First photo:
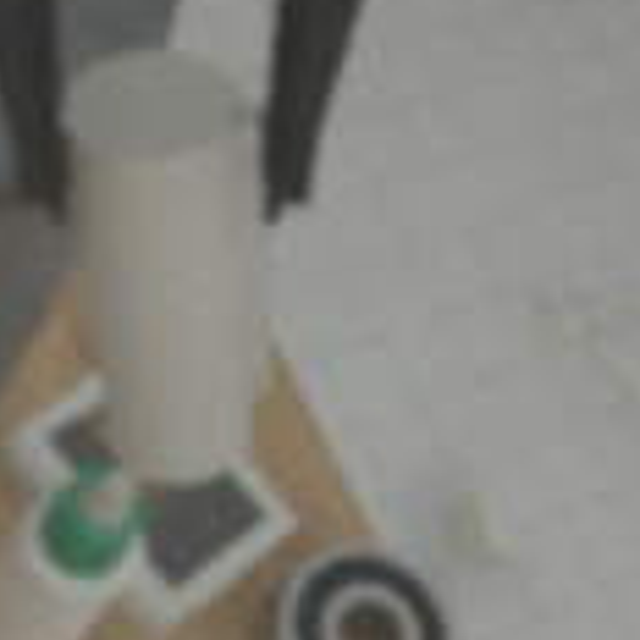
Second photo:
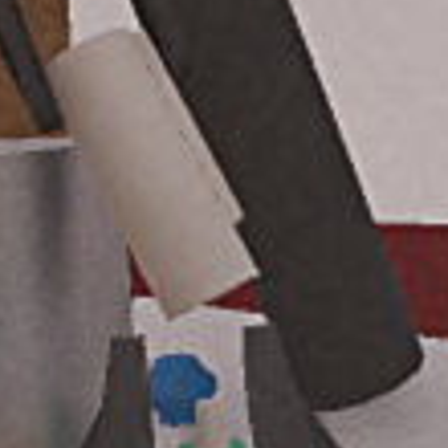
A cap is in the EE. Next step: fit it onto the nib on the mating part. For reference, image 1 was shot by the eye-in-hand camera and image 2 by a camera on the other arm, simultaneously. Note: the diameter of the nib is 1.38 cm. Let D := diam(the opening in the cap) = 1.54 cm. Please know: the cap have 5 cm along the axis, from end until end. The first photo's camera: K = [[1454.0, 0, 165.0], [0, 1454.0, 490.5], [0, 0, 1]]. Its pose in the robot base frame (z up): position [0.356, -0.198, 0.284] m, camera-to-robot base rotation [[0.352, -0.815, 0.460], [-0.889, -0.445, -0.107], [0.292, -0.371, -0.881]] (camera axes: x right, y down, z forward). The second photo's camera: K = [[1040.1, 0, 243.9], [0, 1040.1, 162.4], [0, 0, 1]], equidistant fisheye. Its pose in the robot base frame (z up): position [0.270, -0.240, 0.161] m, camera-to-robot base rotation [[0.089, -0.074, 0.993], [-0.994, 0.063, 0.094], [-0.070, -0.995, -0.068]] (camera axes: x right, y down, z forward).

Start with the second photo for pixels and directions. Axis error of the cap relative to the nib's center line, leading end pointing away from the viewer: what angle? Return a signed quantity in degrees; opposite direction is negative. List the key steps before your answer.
If it were straight, the cap would be seen about 79° from end-on
It's seen about 90° from end-on
Its top leans 90 - 79 = 11° away from the viewer, so its leading end points toward the viewer
Answer: -11
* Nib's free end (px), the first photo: (121, 481)
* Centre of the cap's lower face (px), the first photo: (179, 430)
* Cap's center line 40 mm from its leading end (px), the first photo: (156, 179)
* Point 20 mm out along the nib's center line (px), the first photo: (164, 421)
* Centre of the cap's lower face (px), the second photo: (213, 298)
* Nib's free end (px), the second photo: (207, 402)
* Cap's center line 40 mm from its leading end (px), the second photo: (109, 100)
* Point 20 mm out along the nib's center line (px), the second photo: (199, 293)
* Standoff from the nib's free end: 18.8 mm
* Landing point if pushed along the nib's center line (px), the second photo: (221, 400)
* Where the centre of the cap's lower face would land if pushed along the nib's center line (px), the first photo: (138, 485)
